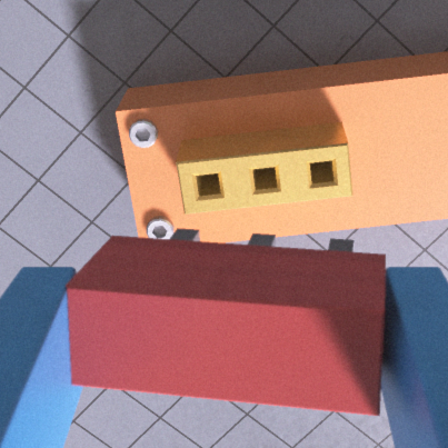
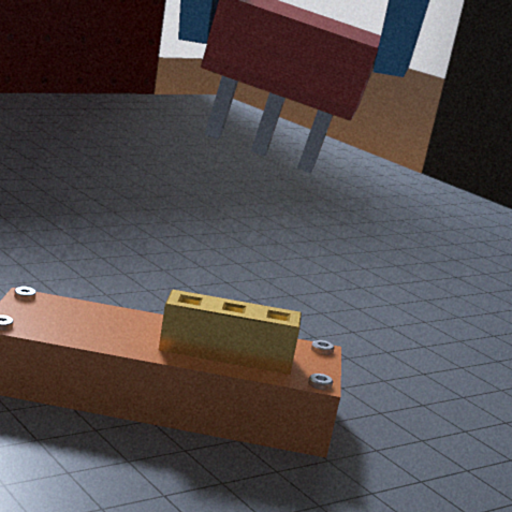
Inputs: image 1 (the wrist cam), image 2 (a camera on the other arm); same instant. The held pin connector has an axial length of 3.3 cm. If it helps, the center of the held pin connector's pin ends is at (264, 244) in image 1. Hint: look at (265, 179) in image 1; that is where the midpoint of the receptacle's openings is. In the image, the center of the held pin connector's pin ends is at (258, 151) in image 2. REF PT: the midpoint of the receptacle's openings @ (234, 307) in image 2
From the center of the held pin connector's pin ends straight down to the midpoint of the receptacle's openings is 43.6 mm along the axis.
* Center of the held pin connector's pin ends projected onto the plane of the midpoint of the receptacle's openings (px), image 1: (262, 146)
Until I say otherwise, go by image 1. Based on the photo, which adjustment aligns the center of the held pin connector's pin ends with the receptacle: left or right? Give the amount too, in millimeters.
0 mm
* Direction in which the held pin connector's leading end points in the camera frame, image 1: [0.16, -0.21, 0.96]
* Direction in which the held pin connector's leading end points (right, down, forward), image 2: [-0.24, 0.79, 0.57]
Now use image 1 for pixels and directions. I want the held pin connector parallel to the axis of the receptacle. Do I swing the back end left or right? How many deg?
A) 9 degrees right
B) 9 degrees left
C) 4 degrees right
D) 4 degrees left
A
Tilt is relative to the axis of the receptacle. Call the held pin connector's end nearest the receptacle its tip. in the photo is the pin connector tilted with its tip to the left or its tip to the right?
right
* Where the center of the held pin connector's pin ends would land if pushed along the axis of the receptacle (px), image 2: (230, 317)
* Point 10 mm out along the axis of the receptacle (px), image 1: (265, 199)
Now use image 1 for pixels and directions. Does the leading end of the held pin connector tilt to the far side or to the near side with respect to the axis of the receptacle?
Far side
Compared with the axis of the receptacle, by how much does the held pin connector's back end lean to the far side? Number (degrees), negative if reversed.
-6
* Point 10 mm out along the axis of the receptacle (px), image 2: (240, 272)
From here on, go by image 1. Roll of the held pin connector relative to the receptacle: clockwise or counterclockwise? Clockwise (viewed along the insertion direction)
Clockwise
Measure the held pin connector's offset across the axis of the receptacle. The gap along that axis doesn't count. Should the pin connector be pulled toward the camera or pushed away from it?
pushed
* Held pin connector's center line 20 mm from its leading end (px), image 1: (240, 301)
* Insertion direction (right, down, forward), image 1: [0.00, -0.31, 0.95]
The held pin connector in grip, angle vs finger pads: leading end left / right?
Right
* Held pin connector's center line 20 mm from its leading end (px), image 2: (285, 71)
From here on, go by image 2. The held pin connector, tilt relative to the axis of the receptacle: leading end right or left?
Left
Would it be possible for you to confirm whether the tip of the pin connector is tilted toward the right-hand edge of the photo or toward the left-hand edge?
It is tilted toward the left-hand edge.
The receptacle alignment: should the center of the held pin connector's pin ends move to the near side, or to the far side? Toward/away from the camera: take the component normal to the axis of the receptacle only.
Far side
